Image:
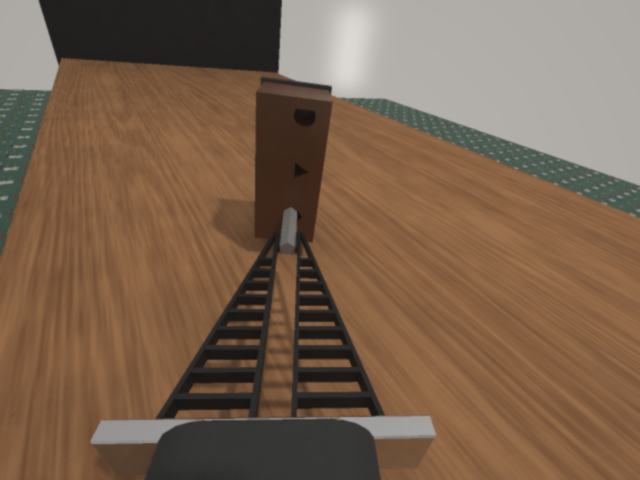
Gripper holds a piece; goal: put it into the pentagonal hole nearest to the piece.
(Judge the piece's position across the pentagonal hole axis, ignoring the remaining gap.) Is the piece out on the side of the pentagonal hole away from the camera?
No
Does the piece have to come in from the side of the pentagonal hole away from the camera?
No
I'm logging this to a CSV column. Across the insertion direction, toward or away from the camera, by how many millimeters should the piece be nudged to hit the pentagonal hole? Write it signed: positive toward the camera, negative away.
-3.5
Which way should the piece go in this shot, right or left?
It should go right.
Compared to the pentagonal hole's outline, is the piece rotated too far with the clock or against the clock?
against
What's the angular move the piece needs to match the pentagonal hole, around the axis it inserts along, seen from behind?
18 degrees clockwise
